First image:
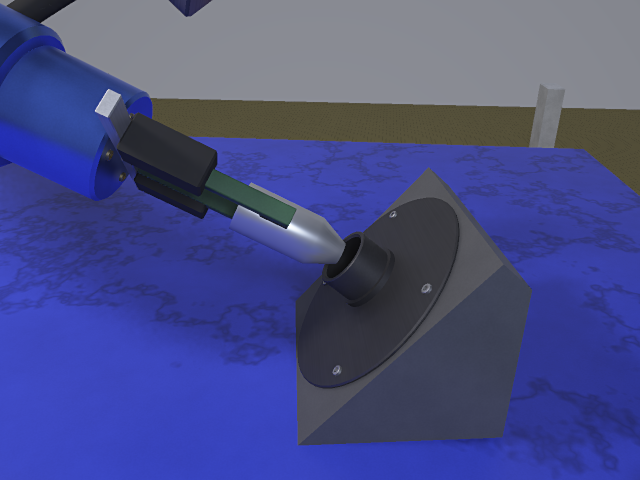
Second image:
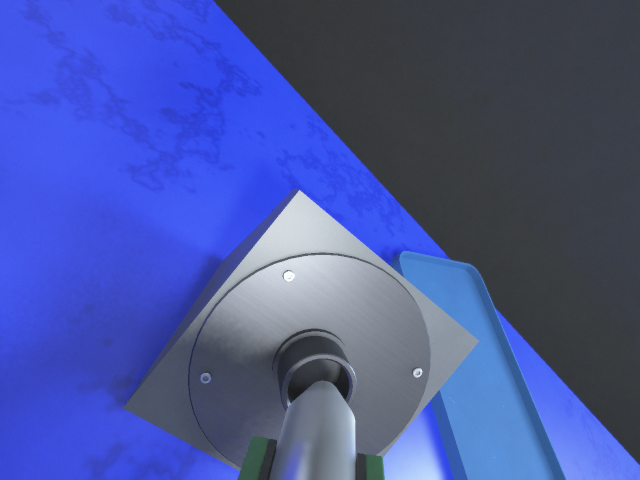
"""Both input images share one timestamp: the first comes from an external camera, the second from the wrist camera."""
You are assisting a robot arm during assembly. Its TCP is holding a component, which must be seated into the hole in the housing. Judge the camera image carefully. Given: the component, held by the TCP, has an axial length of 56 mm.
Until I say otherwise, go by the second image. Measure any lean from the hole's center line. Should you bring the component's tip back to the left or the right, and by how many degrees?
The left, 17.9°
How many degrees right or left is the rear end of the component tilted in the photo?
17.9° left.
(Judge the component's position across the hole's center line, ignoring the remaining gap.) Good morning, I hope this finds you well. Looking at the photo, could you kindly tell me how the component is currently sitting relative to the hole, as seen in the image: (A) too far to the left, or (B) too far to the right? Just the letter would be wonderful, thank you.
B
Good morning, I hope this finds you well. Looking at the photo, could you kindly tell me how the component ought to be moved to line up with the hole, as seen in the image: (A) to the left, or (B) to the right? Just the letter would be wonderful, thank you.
A
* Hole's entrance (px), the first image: (342, 256)
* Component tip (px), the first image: (340, 253)
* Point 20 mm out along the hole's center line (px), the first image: (312, 233)
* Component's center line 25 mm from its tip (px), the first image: (296, 232)
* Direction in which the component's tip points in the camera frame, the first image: [0.90, 0.43, 0.09]
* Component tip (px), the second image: (323, 392)
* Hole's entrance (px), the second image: (319, 390)
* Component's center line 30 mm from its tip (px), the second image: (315, 457)
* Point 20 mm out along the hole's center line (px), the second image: (330, 423)
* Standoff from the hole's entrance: 1.9 mm
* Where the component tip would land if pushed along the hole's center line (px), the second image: (322, 390)
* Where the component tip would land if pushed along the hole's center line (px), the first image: (343, 255)
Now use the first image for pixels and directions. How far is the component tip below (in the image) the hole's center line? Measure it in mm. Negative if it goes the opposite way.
-0.5
